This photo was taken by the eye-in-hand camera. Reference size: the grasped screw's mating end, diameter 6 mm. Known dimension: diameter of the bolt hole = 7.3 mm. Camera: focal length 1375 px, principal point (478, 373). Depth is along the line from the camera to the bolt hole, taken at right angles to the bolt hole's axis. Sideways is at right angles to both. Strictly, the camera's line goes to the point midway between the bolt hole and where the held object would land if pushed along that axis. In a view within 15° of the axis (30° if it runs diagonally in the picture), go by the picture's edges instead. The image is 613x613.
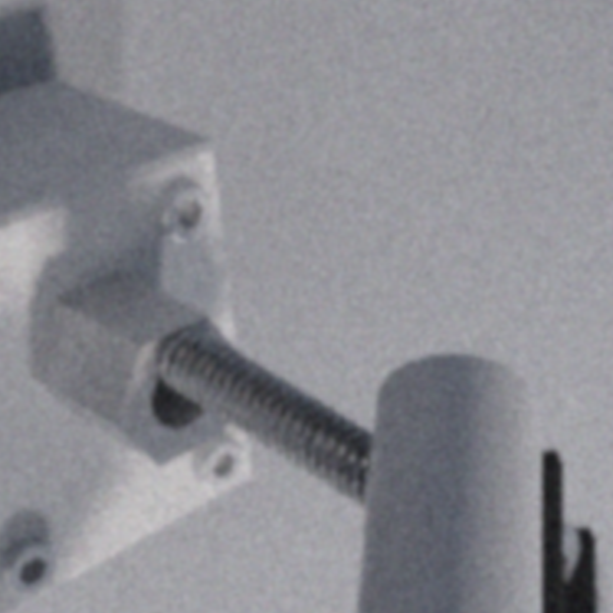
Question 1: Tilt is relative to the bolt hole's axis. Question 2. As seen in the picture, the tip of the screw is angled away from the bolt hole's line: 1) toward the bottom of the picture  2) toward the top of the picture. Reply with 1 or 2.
2
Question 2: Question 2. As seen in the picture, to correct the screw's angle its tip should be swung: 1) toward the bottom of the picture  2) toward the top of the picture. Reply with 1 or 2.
1
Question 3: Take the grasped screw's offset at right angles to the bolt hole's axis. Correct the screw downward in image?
Yes
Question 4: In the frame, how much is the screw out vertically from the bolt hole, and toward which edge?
2.8 mm, toward the top edge
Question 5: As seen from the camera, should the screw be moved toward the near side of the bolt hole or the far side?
far
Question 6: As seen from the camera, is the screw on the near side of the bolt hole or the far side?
near
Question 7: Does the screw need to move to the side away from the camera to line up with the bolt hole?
Yes
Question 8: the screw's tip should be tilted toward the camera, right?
no
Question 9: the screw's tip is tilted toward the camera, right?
yes
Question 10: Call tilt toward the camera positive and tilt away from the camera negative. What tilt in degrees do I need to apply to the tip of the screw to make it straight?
-8°
